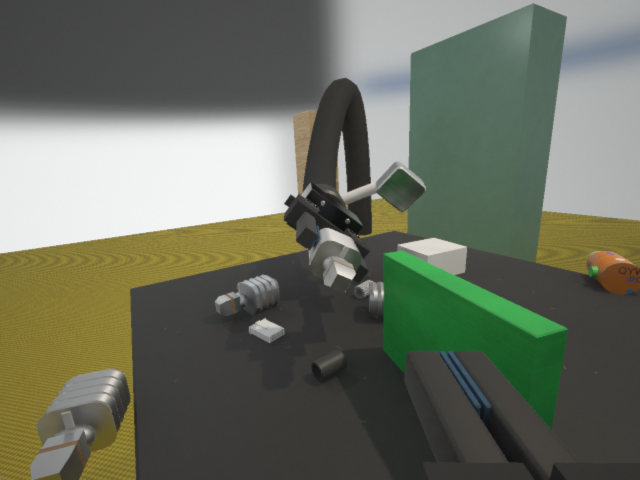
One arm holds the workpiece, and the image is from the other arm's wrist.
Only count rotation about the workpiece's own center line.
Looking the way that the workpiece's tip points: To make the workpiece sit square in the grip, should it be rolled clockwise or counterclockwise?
Counterclockwise

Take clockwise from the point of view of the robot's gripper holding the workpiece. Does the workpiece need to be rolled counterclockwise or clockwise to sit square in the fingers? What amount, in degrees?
Counterclockwise, 11°
